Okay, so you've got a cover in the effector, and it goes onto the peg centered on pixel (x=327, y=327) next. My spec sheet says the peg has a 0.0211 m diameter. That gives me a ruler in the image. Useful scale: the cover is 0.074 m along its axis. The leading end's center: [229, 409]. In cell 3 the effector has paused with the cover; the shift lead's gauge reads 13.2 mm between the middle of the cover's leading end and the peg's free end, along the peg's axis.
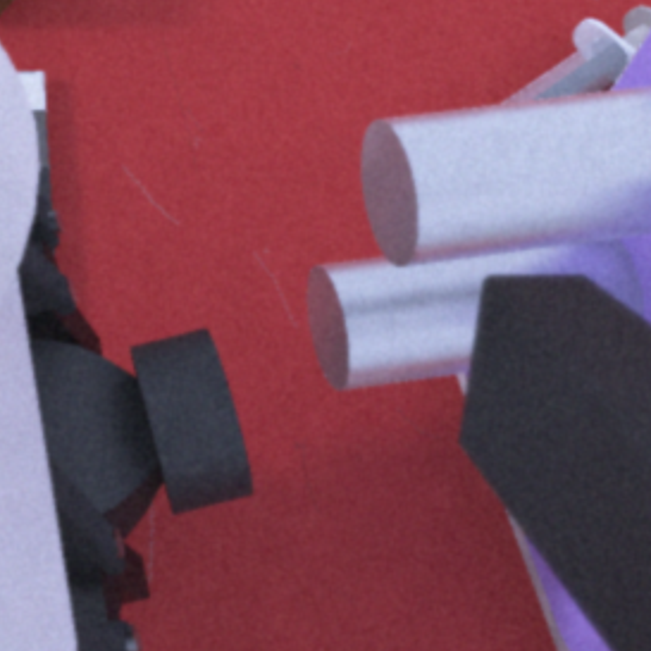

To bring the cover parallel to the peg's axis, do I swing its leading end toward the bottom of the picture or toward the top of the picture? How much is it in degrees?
down, 6°
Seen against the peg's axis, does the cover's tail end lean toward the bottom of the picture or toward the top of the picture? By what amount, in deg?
down, 6°
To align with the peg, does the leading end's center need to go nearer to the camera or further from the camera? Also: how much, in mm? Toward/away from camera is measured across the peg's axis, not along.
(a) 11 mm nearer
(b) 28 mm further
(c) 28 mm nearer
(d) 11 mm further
c
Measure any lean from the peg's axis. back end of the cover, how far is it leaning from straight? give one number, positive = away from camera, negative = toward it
+7°
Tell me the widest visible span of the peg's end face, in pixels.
127 px
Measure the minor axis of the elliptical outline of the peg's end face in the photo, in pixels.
36 px
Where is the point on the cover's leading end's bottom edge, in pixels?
[252, 495]
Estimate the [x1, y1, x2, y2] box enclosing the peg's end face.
[306, 265, 349, 390]
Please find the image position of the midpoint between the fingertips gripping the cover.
[89, 468]
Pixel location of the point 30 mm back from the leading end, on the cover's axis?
[74, 449]
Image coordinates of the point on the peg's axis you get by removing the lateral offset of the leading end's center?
[252, 337]
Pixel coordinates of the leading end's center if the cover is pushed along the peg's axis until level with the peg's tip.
[296, 400]
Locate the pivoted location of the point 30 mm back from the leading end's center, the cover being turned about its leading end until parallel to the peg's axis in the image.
[71, 432]
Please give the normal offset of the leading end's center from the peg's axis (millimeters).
31 mm
